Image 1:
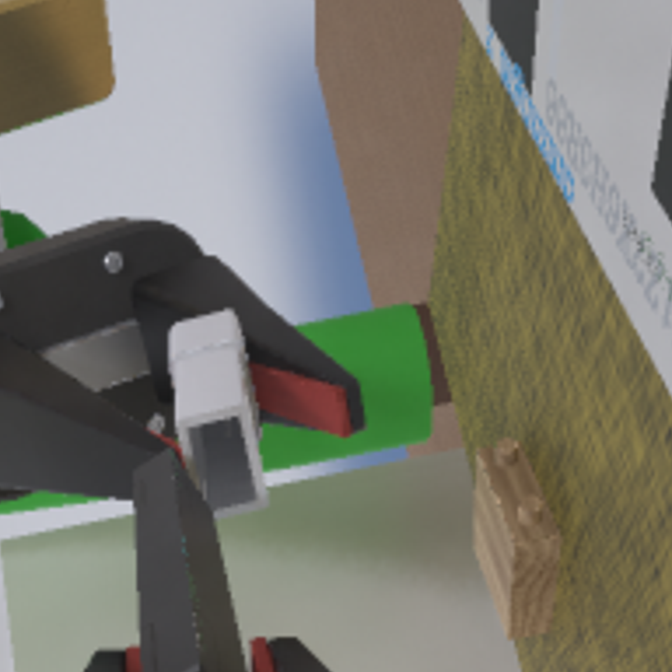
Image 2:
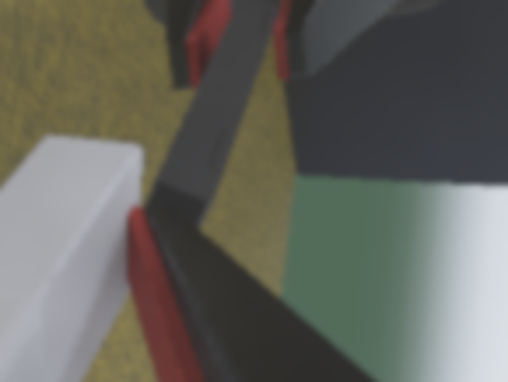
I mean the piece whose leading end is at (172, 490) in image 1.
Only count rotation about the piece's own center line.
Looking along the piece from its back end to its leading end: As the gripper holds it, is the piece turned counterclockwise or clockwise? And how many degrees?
counterclockwise, 30°

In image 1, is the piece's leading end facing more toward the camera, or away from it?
away

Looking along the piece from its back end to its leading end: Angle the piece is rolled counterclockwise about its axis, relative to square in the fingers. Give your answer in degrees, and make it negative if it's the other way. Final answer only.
30

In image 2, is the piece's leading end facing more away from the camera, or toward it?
toward
